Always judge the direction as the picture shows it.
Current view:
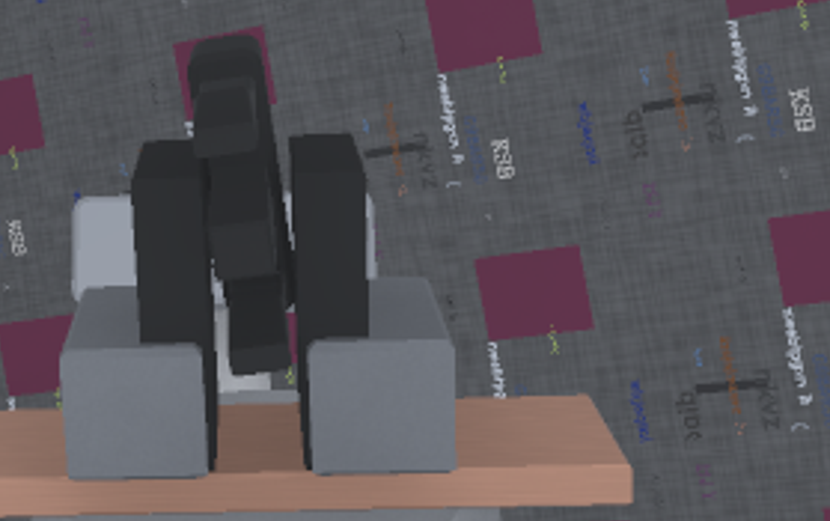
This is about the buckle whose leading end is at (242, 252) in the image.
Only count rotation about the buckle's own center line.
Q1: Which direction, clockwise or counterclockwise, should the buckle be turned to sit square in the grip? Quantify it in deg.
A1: 6° clockwise
